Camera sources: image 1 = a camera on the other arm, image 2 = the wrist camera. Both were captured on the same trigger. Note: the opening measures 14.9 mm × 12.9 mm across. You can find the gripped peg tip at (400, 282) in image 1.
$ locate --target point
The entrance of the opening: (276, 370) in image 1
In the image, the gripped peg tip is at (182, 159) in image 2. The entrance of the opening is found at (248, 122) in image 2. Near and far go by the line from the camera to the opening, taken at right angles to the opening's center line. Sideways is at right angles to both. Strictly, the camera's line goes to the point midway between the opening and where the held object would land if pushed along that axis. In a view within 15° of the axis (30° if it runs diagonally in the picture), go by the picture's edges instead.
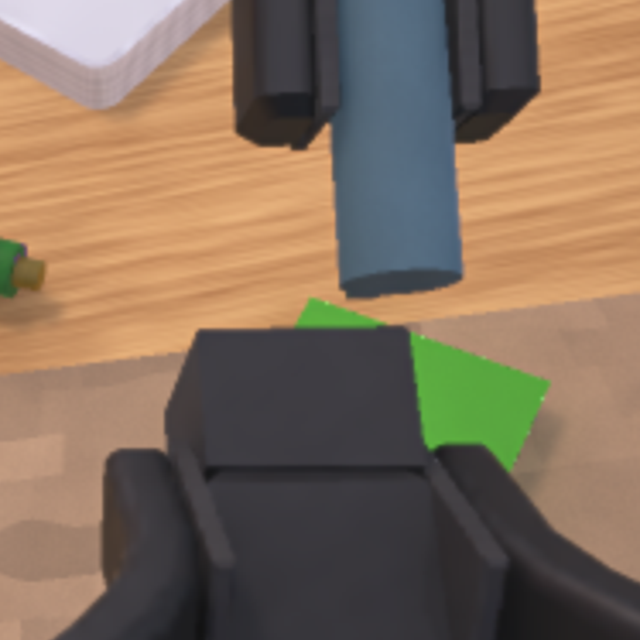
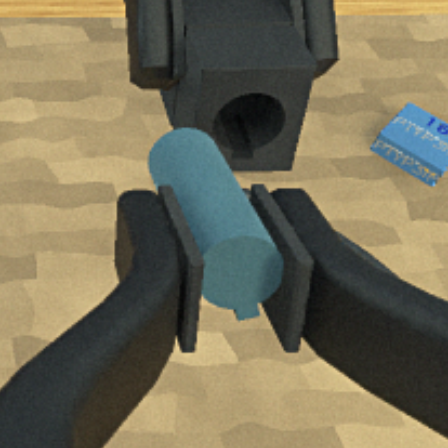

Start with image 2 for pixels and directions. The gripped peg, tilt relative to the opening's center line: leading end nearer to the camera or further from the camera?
Further

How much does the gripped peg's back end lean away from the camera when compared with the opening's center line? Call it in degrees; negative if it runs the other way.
-10

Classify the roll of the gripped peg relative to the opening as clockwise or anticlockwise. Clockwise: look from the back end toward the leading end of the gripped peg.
Anticlockwise

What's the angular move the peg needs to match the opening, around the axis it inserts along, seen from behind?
16 degrees clockwise

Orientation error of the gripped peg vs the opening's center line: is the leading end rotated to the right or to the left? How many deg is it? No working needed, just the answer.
Left, 5°
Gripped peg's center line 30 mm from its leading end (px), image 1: (382, 12)
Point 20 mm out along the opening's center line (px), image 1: (259, 197)
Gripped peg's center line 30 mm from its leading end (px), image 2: (227, 250)
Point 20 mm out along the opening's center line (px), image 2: (279, 192)
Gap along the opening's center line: 9.9 mm
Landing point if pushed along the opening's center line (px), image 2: (172, 126)
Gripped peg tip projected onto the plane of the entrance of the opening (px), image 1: (412, 370)

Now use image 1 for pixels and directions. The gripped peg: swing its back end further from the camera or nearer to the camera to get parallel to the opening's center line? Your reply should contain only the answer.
Further

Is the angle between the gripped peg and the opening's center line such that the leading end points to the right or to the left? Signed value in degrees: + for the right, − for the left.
-3

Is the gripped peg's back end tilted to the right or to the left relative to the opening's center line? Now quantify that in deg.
Right, 3°
